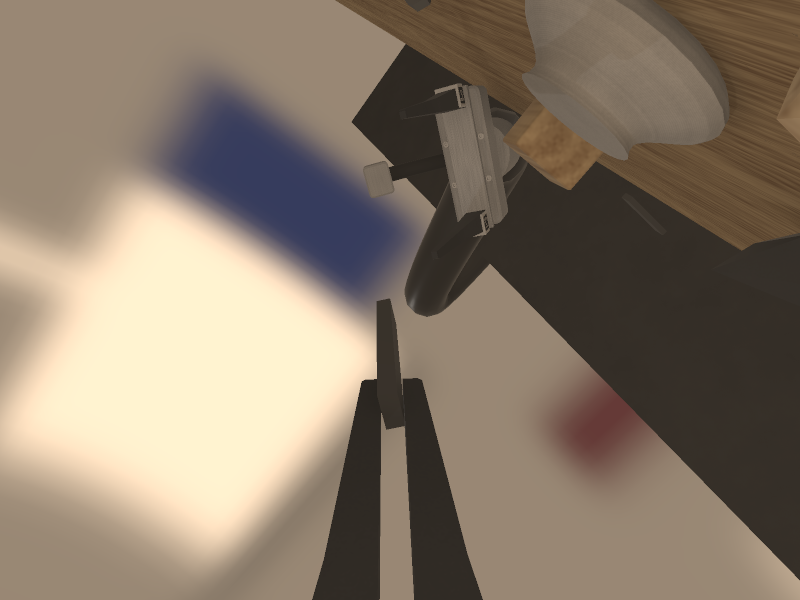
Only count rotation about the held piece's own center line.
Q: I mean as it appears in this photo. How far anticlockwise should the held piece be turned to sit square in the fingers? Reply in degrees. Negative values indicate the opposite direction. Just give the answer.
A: -11
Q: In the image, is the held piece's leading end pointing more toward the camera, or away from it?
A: away
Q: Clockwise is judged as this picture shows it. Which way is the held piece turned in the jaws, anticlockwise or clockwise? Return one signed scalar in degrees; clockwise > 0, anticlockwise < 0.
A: -11
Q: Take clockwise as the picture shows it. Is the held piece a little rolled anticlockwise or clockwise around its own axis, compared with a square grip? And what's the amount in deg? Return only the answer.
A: anticlockwise, 11°
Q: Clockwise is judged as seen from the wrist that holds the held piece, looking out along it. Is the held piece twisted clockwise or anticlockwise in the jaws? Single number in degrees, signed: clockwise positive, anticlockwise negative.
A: -11
